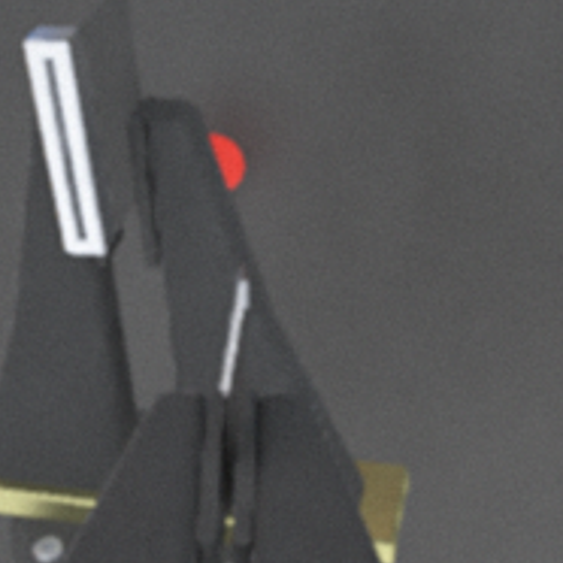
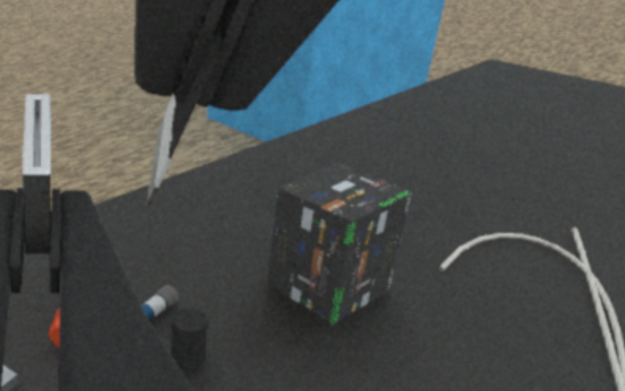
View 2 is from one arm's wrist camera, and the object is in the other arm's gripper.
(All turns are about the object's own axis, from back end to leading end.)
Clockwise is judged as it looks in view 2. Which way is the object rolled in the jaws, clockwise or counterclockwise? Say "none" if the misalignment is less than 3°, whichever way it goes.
clockwise
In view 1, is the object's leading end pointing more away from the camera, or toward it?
away
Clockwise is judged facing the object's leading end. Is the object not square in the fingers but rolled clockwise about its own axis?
no
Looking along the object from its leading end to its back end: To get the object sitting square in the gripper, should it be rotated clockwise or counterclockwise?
clockwise
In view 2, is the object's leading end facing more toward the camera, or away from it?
away
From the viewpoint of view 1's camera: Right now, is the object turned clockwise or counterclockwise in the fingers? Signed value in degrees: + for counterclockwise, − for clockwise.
-9
